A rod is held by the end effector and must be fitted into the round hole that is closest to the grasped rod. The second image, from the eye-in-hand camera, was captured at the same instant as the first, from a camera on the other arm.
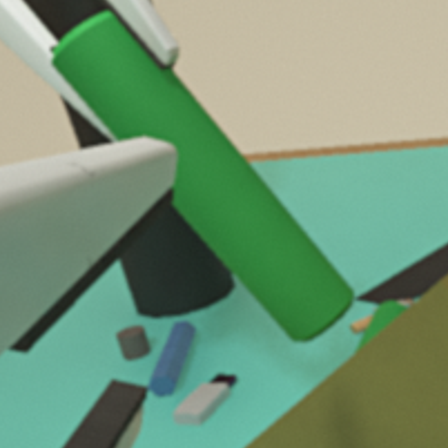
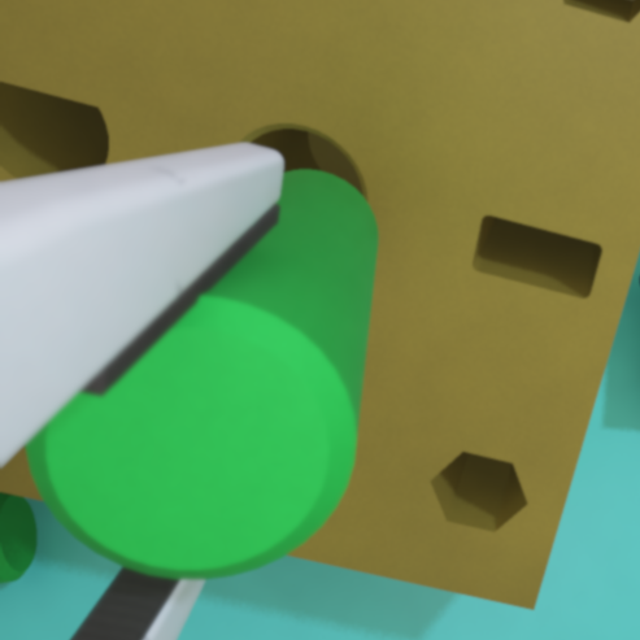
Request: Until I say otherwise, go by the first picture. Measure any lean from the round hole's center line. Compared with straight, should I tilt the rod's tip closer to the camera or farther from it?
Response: Closer to the camera.
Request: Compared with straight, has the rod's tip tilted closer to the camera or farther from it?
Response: Farther from the camera.
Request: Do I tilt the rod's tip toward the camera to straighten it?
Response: Yes.
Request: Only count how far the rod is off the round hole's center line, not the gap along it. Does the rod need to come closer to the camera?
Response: No.
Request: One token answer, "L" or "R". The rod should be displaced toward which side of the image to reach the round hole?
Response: R
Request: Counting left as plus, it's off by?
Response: 6.6 mm
